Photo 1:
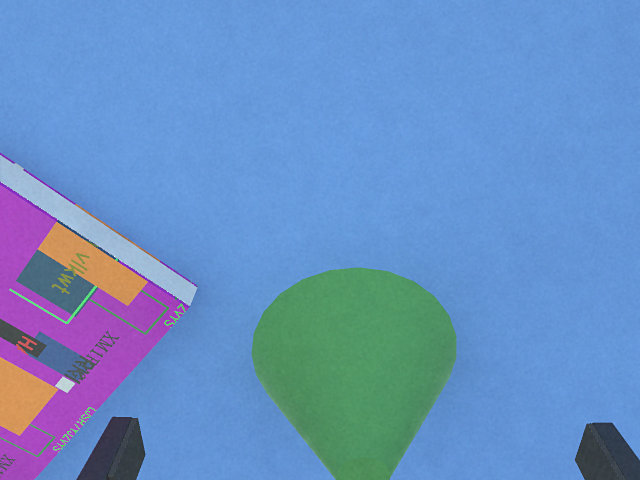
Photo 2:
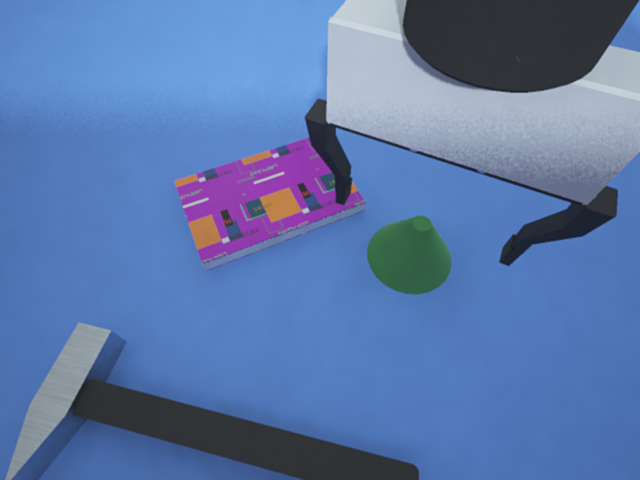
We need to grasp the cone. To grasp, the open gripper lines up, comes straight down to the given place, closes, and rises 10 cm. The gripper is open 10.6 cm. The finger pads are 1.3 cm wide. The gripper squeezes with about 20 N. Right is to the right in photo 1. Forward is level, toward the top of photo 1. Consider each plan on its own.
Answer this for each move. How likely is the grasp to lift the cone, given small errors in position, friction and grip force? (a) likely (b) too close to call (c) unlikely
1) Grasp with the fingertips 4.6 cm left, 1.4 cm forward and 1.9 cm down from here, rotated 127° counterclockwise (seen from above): c
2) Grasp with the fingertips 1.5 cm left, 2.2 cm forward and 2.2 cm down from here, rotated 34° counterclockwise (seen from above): c
